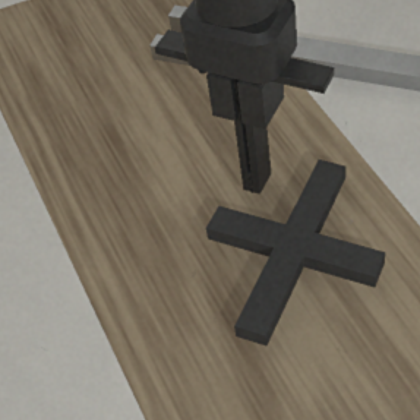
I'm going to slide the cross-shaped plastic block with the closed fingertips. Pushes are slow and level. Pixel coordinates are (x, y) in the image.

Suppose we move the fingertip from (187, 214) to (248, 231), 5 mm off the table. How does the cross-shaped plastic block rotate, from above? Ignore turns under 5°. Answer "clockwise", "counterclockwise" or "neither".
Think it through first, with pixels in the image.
In the image, it goes mostly right.
The center of mass is at (294, 245).
The push's line passes through the center of mass.
Pushing right, through the center of mass, slides it with almost no turn.
Answer: neither
